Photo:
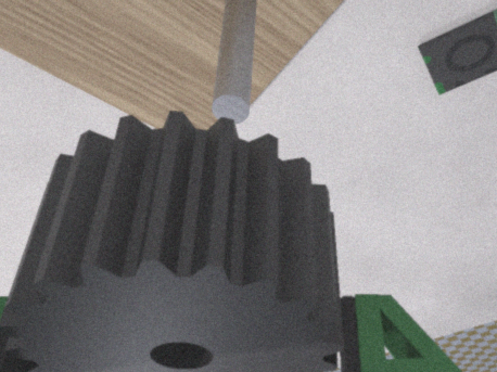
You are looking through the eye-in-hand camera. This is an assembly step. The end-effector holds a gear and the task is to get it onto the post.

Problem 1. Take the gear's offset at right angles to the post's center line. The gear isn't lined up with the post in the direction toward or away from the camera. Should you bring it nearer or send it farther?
Farther
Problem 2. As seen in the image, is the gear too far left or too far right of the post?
Too far left
